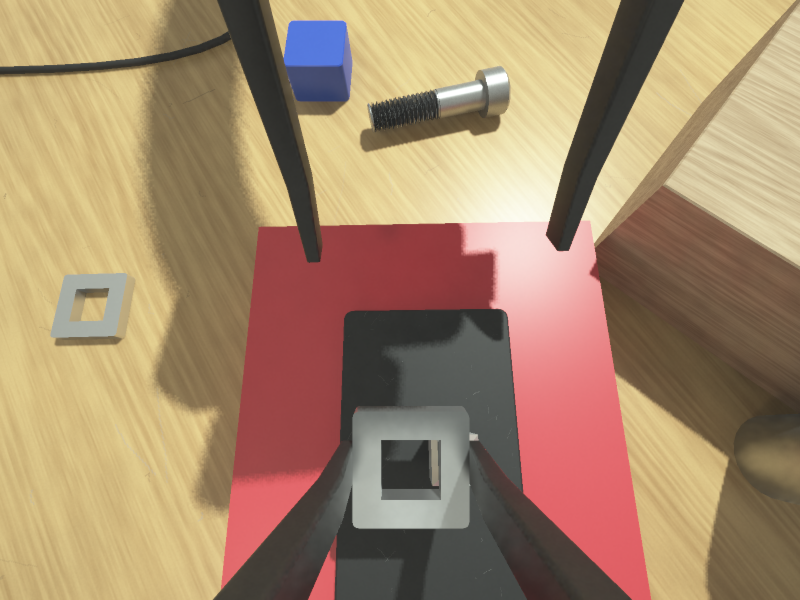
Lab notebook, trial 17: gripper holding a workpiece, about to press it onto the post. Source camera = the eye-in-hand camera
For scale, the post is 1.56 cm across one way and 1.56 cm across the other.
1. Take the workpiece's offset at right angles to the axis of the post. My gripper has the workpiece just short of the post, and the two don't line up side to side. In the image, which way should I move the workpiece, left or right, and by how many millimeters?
Right, 14.7 mm
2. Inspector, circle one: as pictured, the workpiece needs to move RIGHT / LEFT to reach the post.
Right
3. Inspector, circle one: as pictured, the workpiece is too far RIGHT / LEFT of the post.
Left
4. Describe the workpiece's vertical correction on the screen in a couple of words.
Move it down
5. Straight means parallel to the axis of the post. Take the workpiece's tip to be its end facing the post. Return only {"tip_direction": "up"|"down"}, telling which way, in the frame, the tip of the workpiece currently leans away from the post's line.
{"tip_direction": "up"}
